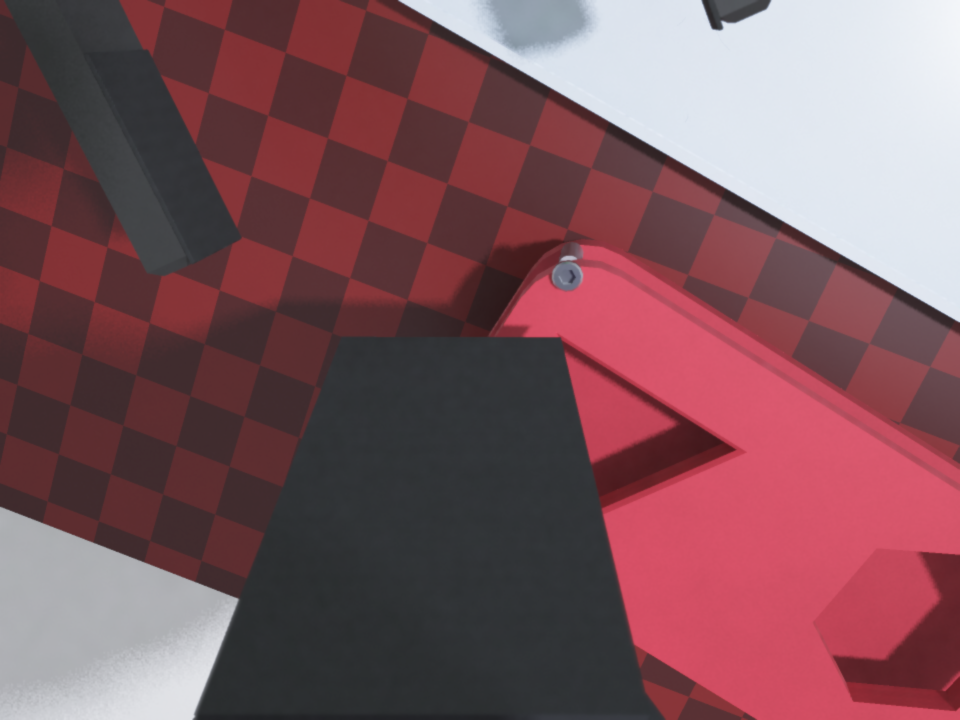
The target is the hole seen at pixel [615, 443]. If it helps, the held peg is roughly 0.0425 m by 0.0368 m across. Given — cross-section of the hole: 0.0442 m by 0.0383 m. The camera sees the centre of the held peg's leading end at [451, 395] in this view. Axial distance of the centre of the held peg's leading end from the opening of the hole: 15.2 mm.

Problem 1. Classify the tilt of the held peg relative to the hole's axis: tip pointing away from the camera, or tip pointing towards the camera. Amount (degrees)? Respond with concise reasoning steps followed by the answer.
Tip at [451, 395]
50 mm back along its center line: [443, 519]
If it were straight, that would be at [401, 503]
The difference has a component of 8.4 px away from the camera
At about 5.94 px/mm, that's 8.4 / 5.94 = 1.4 mm
Its tail end leans asin(1.4 / 50) = 2° that way, so its tip points towards the camera
So: towards, 2°
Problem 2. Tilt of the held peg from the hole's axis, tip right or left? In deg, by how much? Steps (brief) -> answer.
Tip at [451, 395]
50 mm back along its center line: [443, 519]
If it were straight, that would be at [401, 503]
The difference has a component of 43.9 px right
At about 6.57 px/mm, that's 43.9 / 6.57 = 6.7 mm
Its tail end leans asin(6.7 / 50) = 8° that way, so its tip points left
So: left, 8°
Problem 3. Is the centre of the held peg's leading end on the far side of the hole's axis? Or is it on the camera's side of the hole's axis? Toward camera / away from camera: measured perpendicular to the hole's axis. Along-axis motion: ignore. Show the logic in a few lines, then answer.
Tip at [451, 395], hole at [615, 443]
Gap along the axis ≈ 15.2 mm
Pushed straight in, it lands at [462, 372]
Its miss has a component of 38.3 px towards the camera
Scale that way ≈ 4.42 px/mm
Offset = 38.3 / 4.42 = 8.7 mm
So: camera's side
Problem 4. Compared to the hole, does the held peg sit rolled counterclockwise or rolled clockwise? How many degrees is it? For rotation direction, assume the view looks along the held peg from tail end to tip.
counterclockwise, 31°
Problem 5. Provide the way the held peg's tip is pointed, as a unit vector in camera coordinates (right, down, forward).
[0.00, -0.34, 0.94]
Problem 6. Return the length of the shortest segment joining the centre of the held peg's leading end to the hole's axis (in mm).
35.8 mm
